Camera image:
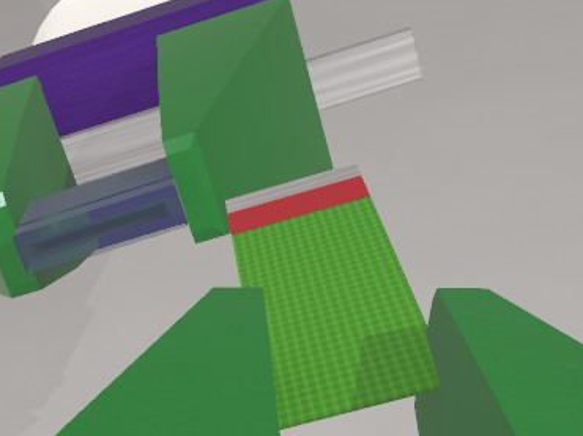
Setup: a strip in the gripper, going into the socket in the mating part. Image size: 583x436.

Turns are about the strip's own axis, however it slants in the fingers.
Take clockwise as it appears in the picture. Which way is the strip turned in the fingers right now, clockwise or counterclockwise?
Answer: counterclockwise
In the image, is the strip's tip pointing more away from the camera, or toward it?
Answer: away
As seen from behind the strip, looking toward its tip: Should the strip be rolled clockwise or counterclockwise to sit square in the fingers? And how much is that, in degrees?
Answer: 15.8° clockwise
